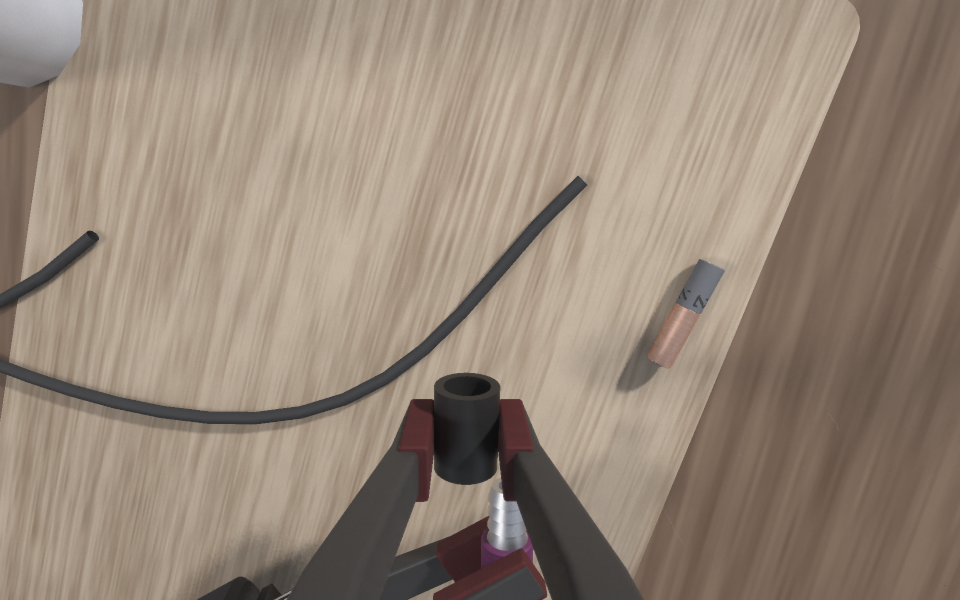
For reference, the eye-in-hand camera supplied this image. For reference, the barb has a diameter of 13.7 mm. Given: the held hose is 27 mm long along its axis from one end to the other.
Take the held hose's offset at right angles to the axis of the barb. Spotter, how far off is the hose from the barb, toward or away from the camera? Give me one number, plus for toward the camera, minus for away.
+9 mm

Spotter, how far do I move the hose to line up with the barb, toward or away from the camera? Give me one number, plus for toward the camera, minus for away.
-9 mm

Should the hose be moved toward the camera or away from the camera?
away from the camera

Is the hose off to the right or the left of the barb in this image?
The left
